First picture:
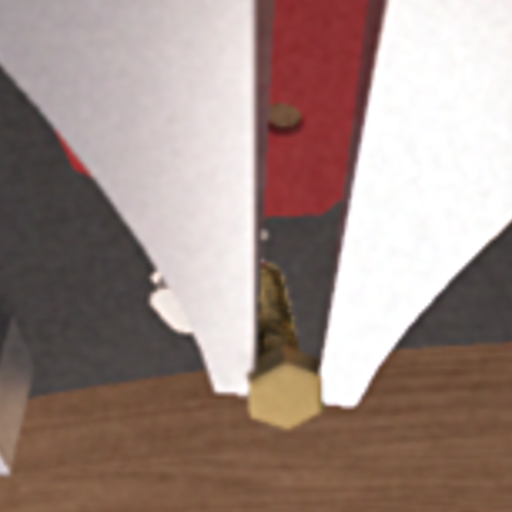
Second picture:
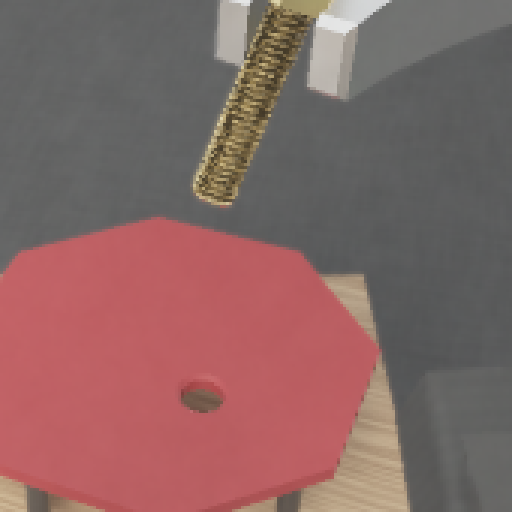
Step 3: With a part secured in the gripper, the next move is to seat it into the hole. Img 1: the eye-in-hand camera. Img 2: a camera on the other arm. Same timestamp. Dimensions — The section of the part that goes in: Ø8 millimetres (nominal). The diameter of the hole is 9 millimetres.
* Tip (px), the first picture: (263, 278)
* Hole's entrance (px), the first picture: (281, 120)
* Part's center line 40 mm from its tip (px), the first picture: (286, 395)
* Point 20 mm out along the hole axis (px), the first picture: (275, 173)
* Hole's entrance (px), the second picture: (202, 393)
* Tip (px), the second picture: (211, 194)
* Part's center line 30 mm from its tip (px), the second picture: (281, 31)
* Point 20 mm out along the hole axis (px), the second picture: (207, 320)
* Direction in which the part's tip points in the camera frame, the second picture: [-0.30, 0.79, 0.53]
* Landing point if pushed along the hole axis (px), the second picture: (197, 399)
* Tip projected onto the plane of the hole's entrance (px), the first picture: (281, 126)

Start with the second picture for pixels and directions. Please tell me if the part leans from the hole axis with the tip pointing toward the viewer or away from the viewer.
Toward

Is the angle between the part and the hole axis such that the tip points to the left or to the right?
Left

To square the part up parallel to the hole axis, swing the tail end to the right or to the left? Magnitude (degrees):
Left, 18°

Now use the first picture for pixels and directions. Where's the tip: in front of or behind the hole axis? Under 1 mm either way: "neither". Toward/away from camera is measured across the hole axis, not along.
Behind

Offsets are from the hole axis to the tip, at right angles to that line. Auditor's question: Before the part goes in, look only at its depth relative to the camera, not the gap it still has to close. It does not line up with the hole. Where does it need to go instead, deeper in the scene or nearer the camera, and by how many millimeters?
Nearer the camera, 1.9 mm

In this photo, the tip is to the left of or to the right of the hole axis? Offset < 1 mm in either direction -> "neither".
neither

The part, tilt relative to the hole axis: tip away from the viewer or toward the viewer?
Away
